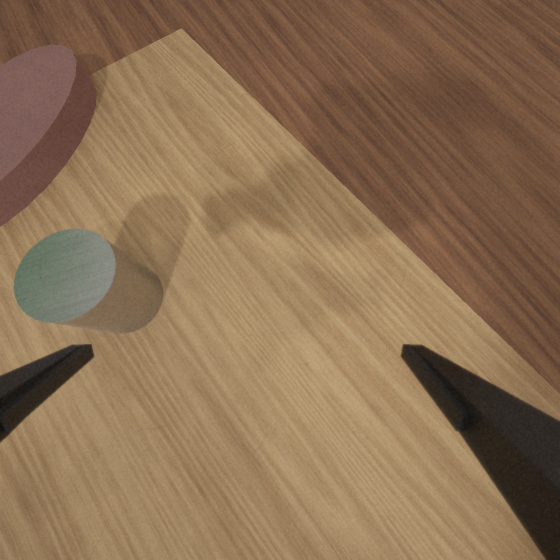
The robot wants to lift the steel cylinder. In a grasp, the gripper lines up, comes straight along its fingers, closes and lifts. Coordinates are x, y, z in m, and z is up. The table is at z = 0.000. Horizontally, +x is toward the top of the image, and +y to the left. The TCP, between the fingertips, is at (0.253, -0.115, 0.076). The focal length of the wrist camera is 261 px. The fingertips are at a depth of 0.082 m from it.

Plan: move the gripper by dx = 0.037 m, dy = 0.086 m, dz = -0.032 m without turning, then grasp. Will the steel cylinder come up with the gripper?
Yes.
